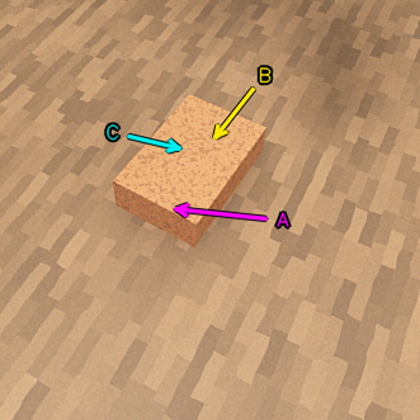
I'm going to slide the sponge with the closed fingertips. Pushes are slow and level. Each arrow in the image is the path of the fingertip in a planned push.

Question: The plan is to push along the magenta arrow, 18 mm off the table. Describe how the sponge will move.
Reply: It slides, and turns clockwise by about 20° (seen from above).
